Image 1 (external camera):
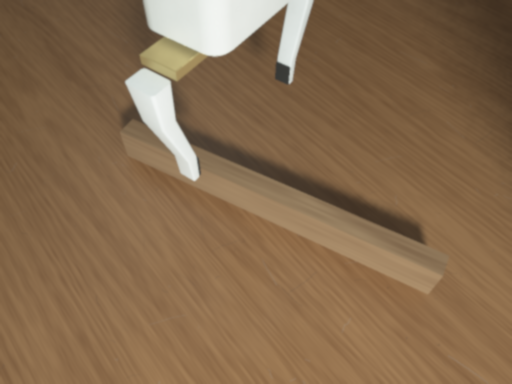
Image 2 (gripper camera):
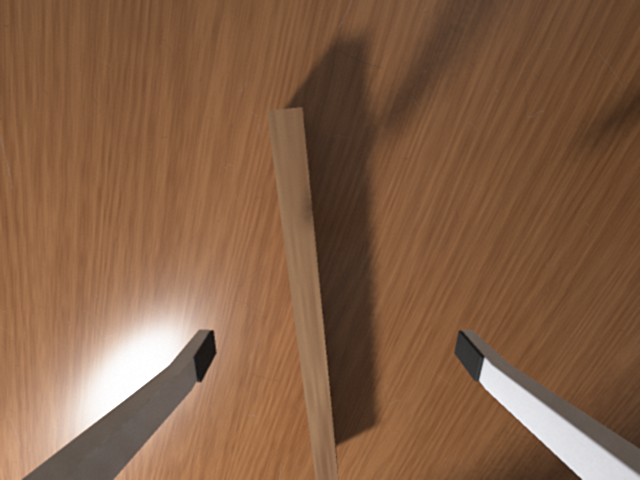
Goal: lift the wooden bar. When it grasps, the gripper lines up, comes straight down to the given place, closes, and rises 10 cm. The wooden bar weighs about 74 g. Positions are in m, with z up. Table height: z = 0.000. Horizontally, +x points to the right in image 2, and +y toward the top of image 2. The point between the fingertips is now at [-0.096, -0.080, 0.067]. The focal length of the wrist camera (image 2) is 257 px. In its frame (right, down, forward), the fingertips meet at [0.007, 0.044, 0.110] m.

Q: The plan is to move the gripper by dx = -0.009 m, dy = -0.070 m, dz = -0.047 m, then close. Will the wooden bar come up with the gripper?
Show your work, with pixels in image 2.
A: Open fingertips: [240, 382] and [391, 382]
Their height above the table: 0.020 m
Way in: clear.
The fingers overlap it by 0.008 m from their tips.
Width at the pads: 0.017 m
Once gripped, the pads press on it about 5° from head-on.
Weight: about 74 g
Center of mass: [311, 328], 0.038 m horizontally from the middle of where it's gripped
The pads can hold that.
Answer: Yes.
